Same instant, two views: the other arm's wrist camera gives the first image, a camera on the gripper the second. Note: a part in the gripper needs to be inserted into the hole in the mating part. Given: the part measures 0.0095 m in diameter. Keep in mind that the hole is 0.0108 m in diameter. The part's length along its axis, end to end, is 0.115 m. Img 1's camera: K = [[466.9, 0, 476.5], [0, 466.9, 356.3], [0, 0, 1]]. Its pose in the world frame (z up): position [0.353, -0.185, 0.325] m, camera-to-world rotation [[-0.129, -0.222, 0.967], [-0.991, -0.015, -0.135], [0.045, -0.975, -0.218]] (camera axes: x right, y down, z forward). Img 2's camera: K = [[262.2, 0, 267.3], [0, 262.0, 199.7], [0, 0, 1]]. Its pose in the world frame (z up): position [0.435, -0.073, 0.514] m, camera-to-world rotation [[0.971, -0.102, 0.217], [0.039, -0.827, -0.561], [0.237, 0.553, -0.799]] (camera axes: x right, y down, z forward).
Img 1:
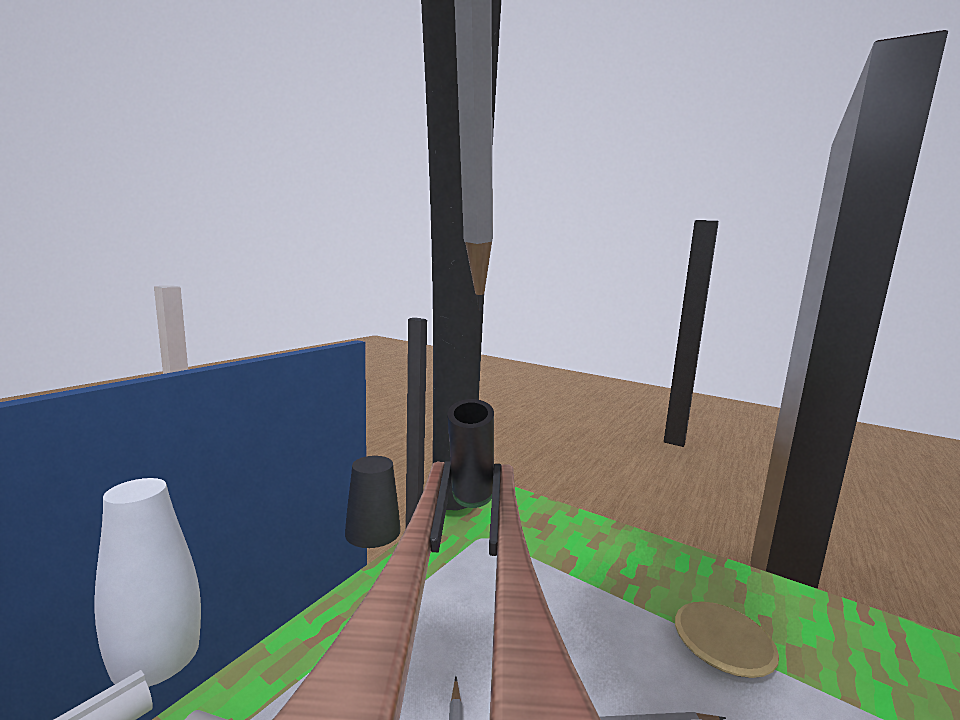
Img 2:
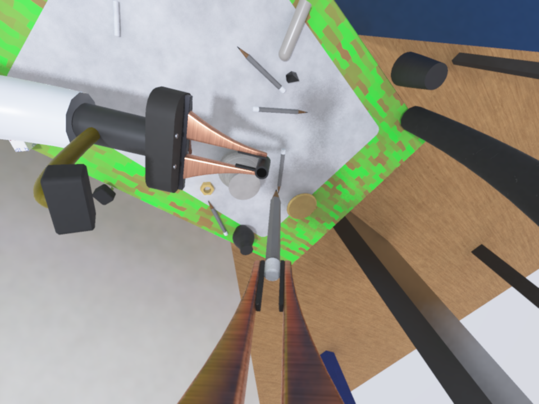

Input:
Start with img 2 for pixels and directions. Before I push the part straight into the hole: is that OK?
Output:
No. Move the part 17.4 mm left and 3.5 mm to the near side. Then guide it straight in.
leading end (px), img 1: x=480, y=309
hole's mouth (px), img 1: x=470, y=412
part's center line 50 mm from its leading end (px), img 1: x=476, y=135
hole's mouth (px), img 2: x=261, y=172
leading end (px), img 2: x=276, y=189
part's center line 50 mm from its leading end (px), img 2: x=274, y=217
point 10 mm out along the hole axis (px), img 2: x=260, y=176
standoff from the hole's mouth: 27.5 mm
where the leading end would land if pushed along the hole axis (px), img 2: x=277, y=178
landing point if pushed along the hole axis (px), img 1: x=481, y=381
